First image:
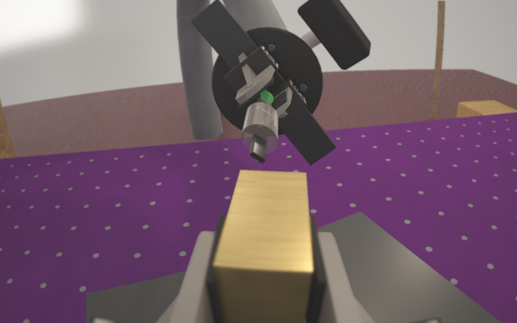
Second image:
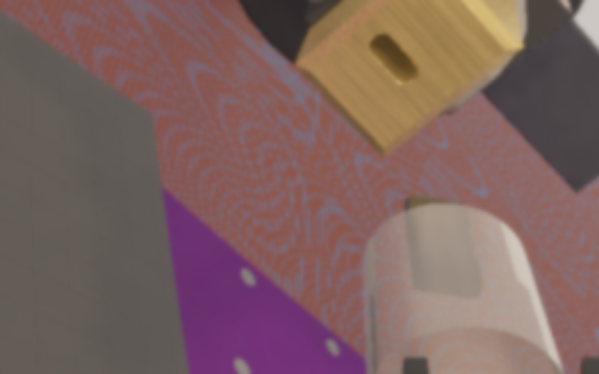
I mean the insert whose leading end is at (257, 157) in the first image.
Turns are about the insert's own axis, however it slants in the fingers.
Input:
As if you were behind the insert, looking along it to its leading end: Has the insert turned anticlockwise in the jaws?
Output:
no
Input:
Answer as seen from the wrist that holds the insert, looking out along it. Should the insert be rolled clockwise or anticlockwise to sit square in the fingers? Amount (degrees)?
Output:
anticlockwise, 14 degrees
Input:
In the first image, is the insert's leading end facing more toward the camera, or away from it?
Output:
toward
